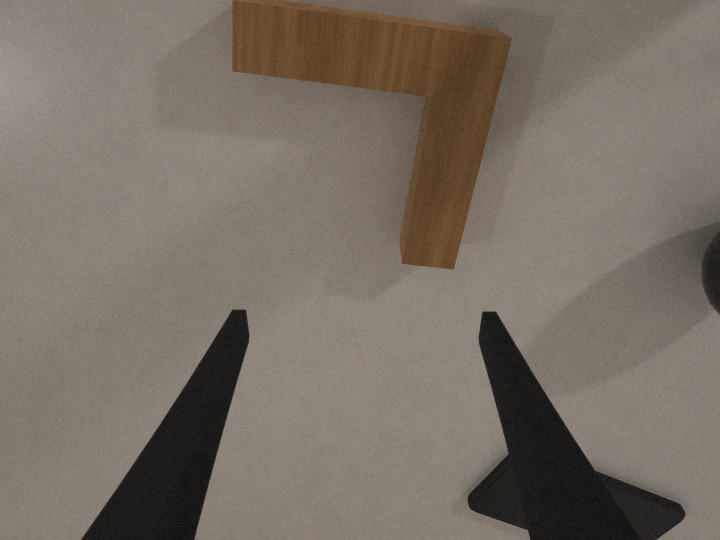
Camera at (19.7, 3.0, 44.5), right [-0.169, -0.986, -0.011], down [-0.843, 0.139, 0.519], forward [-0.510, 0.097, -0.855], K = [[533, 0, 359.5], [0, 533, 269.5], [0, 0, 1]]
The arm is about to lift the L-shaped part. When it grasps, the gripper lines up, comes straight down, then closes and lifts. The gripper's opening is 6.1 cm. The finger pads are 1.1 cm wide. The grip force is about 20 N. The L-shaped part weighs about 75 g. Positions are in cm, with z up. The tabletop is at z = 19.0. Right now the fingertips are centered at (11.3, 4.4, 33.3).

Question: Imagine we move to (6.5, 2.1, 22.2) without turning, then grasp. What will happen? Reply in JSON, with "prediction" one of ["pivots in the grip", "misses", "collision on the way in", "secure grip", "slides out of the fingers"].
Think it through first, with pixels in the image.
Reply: Open fingertips: (366, 257) and (493, 257)
Their height above the table: 3.2 cm
Way in: clear.
Between the pads: nothing. They close 0.8 cm short of it.
Answer: {"prediction": "misses"}

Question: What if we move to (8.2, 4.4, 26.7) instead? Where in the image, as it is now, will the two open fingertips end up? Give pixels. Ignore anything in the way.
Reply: (300, 285) and (454, 286)

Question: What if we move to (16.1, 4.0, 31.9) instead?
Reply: (222, 127) and (477, 128)

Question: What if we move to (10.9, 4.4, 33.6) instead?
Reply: (250, 342) and (483, 343)
